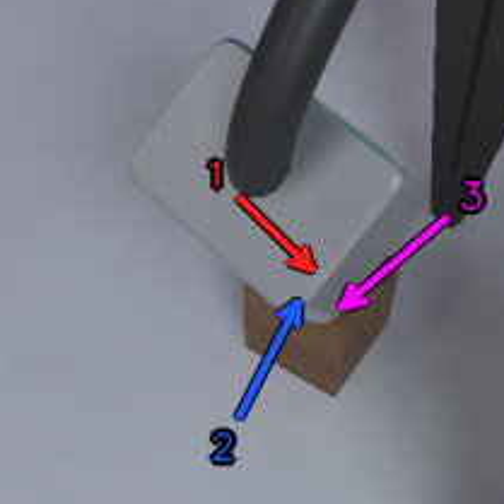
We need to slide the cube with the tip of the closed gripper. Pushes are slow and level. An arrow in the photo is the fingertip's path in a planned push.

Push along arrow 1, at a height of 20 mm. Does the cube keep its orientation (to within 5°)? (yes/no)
no
